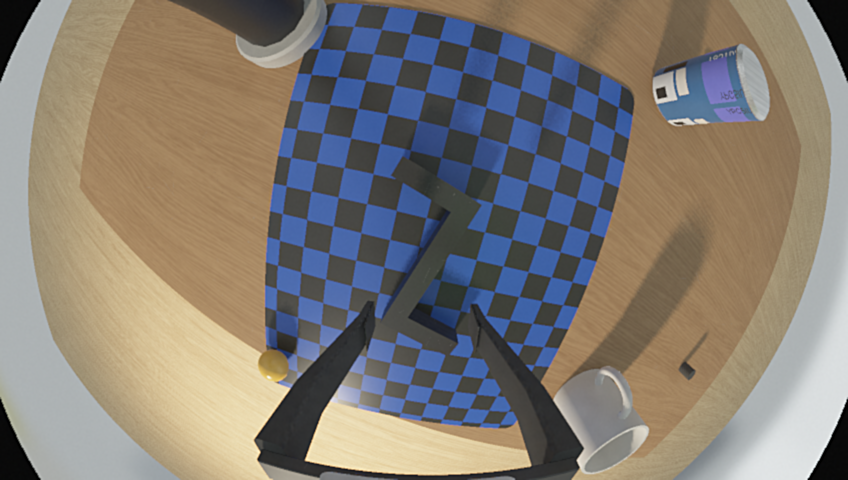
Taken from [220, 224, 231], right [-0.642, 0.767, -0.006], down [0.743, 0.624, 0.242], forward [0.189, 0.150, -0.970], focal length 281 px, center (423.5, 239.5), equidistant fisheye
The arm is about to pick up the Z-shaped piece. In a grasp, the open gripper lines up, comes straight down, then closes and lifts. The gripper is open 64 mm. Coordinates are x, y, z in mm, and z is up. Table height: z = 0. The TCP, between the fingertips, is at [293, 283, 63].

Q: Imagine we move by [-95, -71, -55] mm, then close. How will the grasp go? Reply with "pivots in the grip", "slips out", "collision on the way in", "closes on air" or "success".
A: closes on air
